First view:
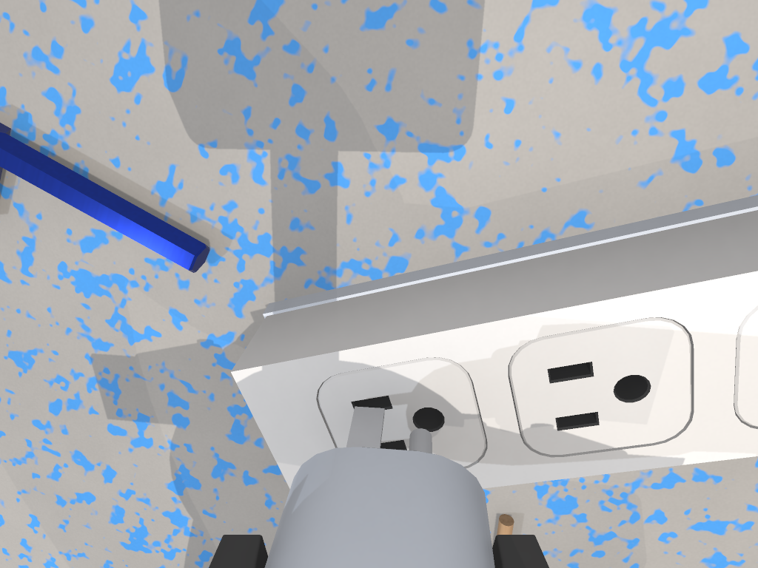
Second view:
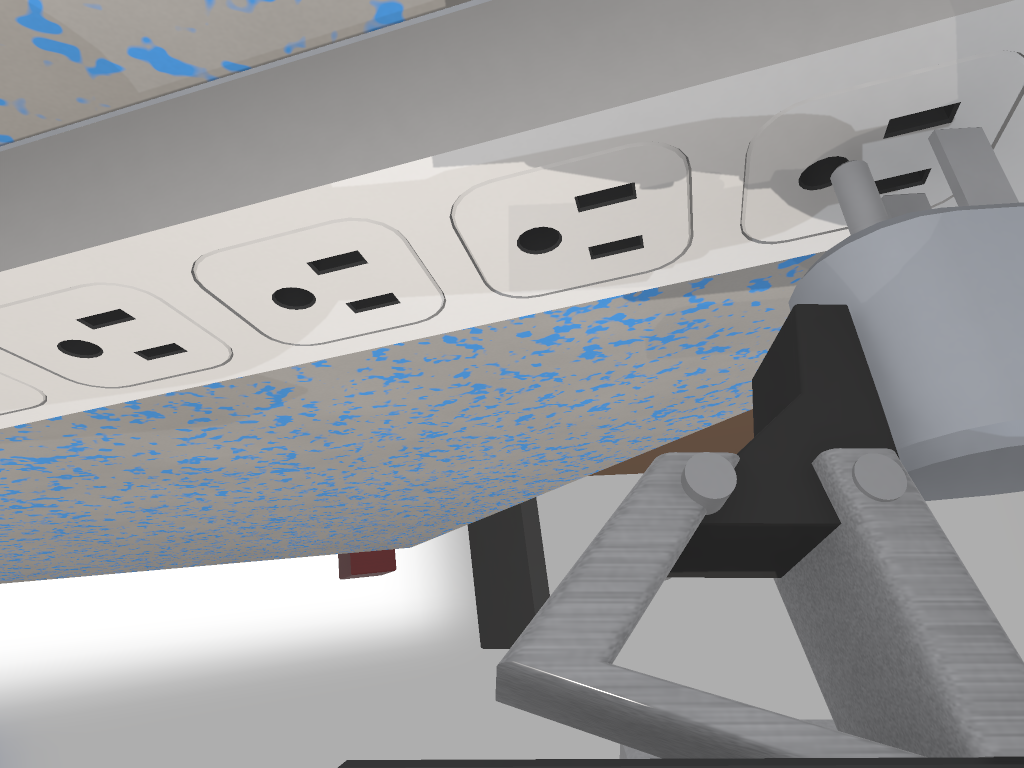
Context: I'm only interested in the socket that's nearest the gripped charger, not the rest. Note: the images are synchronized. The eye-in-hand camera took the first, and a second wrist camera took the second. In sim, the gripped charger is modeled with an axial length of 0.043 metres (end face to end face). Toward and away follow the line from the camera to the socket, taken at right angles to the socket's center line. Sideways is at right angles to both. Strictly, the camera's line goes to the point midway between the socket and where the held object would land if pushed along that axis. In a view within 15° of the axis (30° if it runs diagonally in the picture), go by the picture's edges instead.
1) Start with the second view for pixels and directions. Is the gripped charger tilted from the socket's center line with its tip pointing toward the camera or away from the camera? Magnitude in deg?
0 deg
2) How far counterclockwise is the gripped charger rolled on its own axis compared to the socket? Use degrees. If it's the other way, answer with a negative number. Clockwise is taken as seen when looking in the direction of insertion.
-16
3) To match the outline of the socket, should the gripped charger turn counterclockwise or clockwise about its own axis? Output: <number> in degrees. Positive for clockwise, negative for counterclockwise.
-16
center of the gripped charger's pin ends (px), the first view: [393, 433]
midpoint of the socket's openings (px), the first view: [402, 423]
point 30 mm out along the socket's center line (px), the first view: [393, 556]
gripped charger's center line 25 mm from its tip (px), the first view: [383, 541]
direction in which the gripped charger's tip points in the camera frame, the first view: [0.09, -0.43, 0.90]
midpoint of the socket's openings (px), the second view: [868, 163]
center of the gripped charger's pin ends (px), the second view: [889, 167]
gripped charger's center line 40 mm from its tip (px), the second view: [1002, 443]
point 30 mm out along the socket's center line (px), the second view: [945, 355]
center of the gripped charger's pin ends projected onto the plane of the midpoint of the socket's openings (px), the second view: [885, 156]
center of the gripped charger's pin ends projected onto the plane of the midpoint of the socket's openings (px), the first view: [394, 427]
